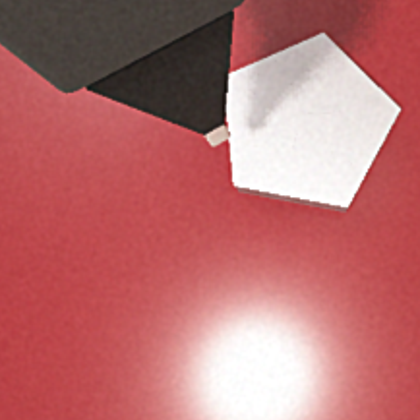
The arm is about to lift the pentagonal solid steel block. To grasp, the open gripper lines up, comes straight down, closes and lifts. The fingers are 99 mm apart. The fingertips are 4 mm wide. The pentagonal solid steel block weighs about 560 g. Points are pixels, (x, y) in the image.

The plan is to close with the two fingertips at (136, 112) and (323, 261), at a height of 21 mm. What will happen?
The fingers miss it, and close on air.
